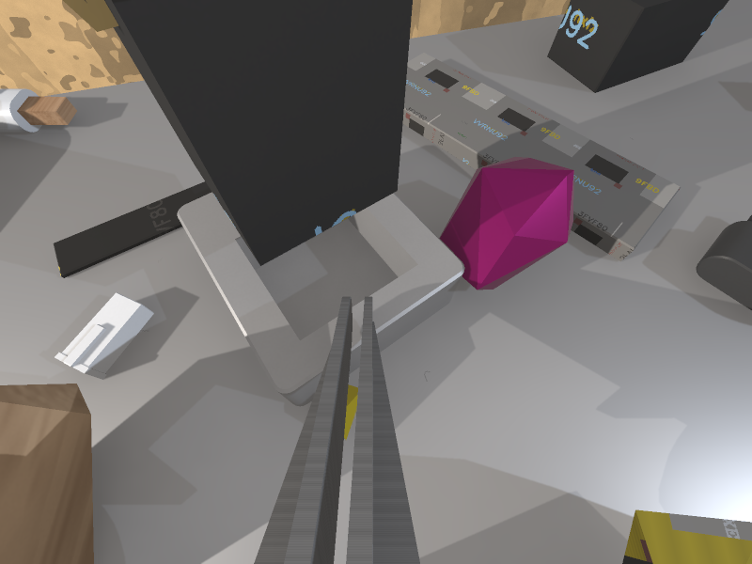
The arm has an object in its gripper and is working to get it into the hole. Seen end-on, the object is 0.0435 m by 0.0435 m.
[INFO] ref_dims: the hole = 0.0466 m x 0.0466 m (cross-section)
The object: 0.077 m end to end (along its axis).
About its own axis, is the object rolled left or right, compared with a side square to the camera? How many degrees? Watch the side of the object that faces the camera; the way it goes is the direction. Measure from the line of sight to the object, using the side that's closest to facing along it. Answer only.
right, 18°

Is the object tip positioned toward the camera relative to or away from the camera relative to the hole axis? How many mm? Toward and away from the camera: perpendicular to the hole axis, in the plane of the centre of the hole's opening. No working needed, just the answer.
away, 9.7 mm

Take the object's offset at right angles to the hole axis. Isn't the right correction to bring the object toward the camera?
Yes
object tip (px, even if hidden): (294, 180)
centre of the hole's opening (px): (324, 251)
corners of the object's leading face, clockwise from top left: (199, 168), (318, 116), (393, 192), (262, 264)
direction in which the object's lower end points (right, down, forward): [-0.01, 0.49, 0.87]
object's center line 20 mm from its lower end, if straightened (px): (278, 120)
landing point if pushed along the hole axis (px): (309, 232)
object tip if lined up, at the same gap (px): (313, 201)
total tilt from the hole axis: 0°
